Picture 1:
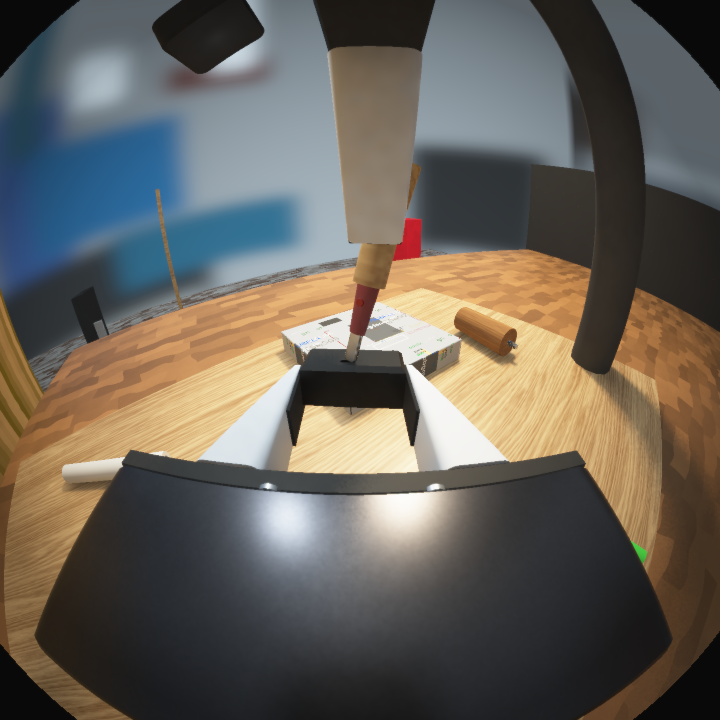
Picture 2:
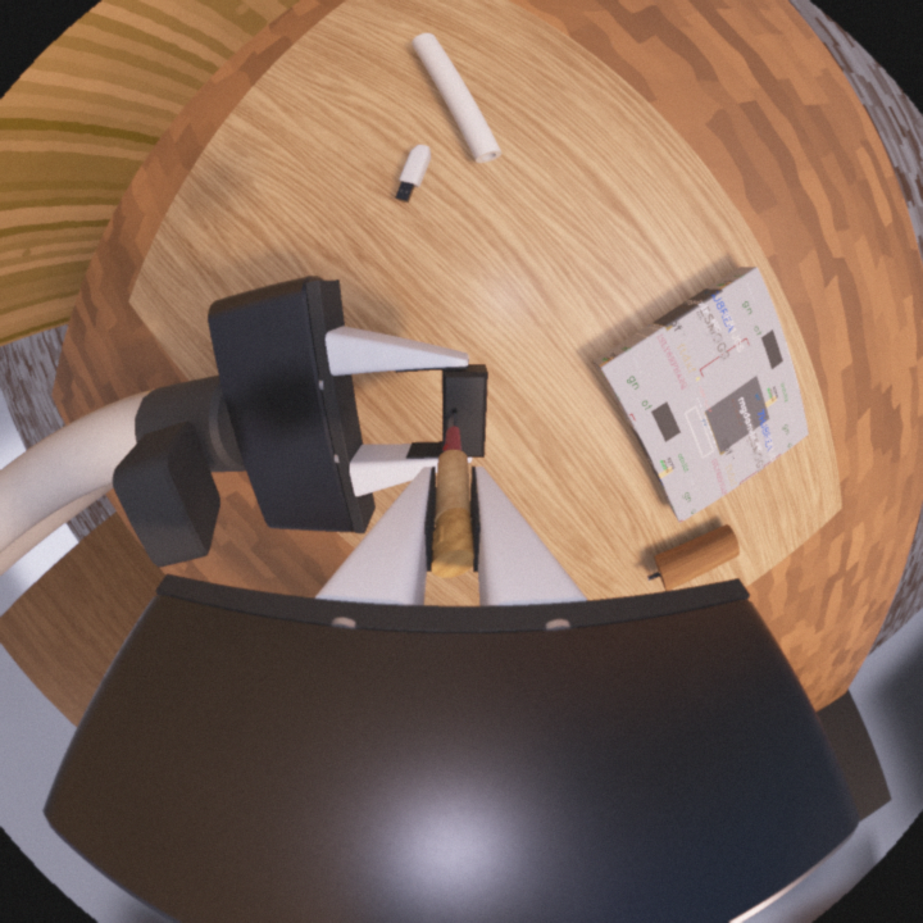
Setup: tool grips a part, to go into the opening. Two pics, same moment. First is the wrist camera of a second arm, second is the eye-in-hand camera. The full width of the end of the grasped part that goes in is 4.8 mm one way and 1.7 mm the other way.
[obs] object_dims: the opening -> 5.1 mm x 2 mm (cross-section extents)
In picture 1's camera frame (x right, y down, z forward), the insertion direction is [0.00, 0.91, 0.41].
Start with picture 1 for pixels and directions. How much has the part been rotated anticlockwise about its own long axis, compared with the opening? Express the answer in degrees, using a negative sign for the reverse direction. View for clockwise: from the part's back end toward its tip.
-31

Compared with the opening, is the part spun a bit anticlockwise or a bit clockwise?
clockwise

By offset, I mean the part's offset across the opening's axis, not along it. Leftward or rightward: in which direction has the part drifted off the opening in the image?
Rightward

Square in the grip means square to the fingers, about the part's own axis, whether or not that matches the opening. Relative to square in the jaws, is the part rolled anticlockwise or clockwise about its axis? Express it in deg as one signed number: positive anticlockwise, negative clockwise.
-31
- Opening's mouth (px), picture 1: (347, 361)
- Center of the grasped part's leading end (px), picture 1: (350, 360)
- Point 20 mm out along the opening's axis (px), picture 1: (346, 305)
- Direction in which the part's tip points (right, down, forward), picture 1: [-0.22, 0.89, 0.41]
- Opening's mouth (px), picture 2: (454, 413)
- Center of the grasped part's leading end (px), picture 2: (452, 416)
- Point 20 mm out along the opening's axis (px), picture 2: (453, 434)
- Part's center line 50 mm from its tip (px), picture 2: (452, 514)
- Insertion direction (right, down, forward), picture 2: [0.00, -0.48, 0.88]
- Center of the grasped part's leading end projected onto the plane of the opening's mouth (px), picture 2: (452, 415)
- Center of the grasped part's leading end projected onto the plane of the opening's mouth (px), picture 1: (350, 362)

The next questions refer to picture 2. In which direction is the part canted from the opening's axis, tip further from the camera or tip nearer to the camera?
Nearer

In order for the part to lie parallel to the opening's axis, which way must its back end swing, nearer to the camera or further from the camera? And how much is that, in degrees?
Nearer, 13°
